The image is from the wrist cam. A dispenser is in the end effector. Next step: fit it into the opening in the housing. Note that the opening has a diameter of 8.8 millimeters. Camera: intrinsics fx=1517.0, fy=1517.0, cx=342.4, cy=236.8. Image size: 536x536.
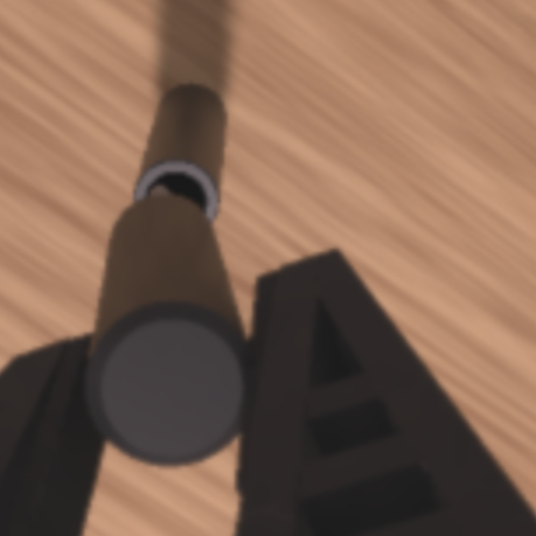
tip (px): (159, 191)
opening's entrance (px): (176, 201)
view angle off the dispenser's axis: 7°
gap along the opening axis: 16.5 mm
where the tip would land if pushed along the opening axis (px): (167, 157)
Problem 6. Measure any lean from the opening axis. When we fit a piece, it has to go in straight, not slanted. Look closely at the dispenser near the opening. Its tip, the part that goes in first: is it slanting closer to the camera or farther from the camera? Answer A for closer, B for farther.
B
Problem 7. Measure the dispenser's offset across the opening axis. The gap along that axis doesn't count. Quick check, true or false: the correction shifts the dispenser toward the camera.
False
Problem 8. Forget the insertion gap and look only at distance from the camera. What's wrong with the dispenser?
Too close to the camera.
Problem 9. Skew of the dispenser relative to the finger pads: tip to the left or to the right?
left
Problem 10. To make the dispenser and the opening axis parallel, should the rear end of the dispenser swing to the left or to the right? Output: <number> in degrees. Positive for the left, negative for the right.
+2
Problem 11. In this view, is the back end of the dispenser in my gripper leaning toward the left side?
No
